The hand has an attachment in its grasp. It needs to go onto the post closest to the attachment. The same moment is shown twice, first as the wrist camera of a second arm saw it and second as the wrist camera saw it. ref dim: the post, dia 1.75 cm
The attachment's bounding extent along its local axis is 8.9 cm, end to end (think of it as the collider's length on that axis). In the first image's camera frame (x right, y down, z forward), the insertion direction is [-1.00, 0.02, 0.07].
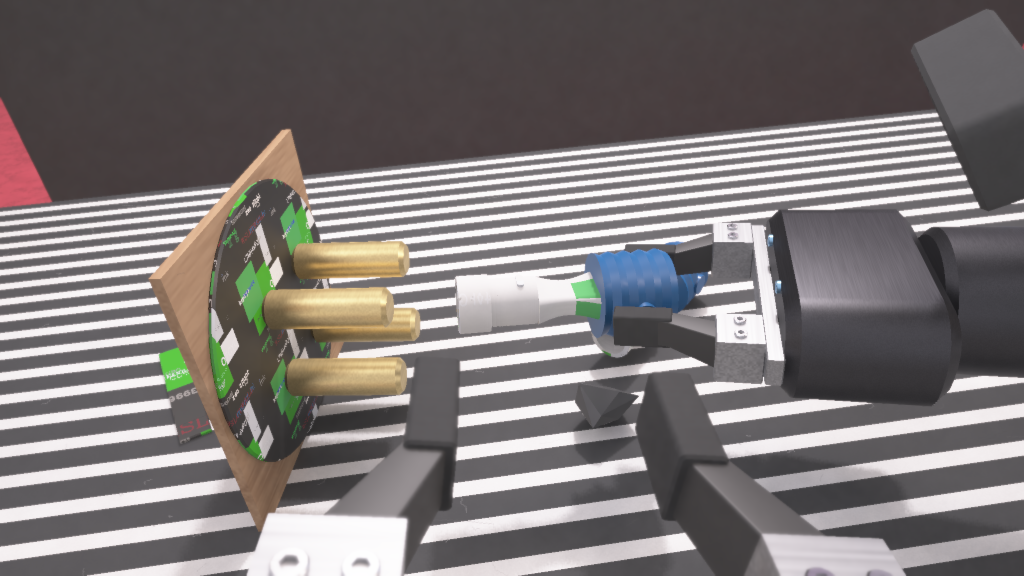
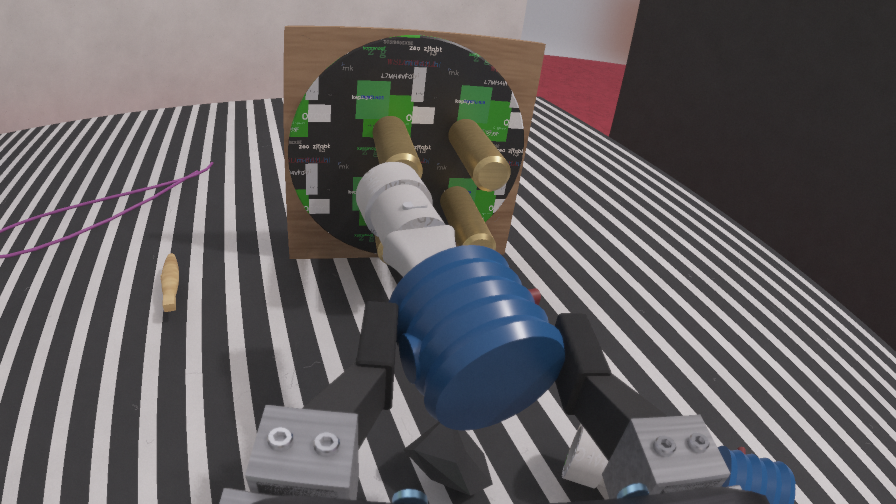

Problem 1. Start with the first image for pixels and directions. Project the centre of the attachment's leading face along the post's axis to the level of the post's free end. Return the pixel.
[382, 306]
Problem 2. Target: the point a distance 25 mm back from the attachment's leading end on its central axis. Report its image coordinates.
[517, 300]
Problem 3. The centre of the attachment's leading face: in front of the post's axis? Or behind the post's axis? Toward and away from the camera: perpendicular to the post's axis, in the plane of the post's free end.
In front
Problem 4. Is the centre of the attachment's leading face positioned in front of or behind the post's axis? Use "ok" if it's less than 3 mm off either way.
In front
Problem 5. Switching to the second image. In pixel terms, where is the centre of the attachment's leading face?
[388, 191]
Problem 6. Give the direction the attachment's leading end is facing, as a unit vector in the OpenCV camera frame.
[-0.38, -0.59, 0.71]
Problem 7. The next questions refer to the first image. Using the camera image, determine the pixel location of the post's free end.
[390, 307]
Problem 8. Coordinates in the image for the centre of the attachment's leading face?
[457, 305]
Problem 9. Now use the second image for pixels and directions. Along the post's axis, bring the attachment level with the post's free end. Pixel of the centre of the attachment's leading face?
[380, 157]
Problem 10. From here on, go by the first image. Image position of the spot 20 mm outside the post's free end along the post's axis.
[435, 306]
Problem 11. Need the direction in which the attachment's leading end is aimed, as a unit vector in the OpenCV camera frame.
[-0.99, 0.07, -0.12]
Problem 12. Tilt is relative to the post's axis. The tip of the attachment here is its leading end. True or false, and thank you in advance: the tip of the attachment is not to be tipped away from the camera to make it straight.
False
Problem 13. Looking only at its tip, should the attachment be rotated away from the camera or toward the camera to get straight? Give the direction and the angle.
Away from the camera, 11°
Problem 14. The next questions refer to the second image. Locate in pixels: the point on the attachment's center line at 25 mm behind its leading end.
[411, 230]
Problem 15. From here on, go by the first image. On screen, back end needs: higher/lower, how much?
Lower, 3°
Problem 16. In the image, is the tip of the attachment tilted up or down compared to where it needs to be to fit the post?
down
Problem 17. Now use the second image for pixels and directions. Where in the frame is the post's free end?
[402, 174]
